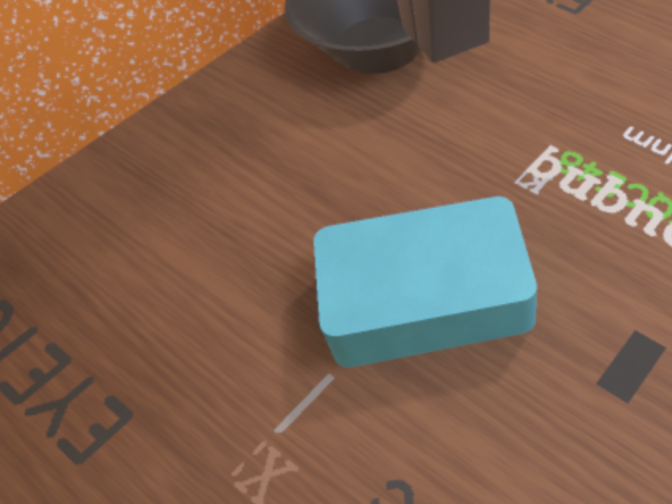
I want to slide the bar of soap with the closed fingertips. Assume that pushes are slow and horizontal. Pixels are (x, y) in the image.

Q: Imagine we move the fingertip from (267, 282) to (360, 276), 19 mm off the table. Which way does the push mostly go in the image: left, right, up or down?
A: right

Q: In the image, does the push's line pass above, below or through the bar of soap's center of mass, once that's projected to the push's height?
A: Through it

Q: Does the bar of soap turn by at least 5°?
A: No
